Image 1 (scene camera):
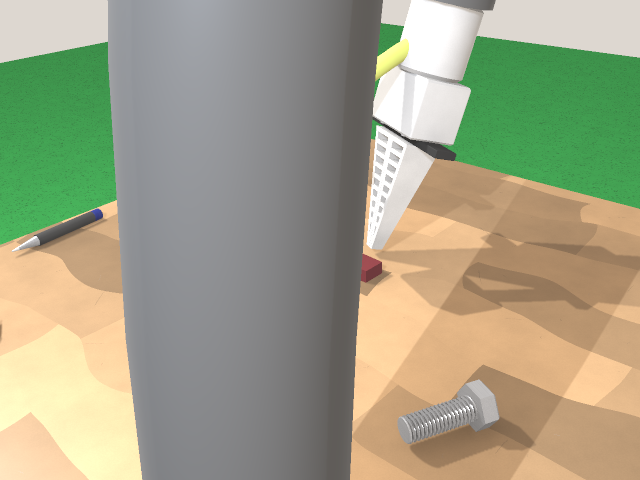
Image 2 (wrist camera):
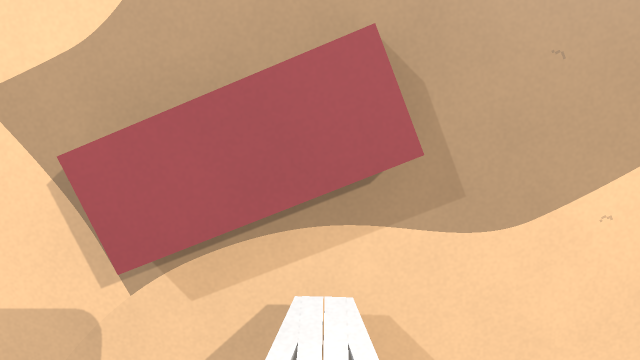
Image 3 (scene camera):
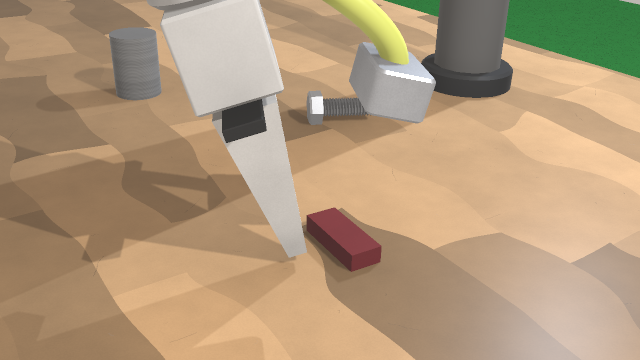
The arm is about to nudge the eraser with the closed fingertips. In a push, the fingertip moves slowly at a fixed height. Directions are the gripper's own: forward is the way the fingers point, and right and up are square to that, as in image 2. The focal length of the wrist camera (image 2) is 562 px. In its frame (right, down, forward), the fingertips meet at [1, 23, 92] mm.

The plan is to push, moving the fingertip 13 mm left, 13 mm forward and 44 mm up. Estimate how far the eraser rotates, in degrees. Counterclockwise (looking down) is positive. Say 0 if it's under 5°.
48

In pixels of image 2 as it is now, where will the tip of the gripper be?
[243, 33]

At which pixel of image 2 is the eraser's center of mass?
[244, 149]

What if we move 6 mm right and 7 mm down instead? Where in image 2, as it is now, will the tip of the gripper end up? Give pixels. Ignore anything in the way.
[358, 353]
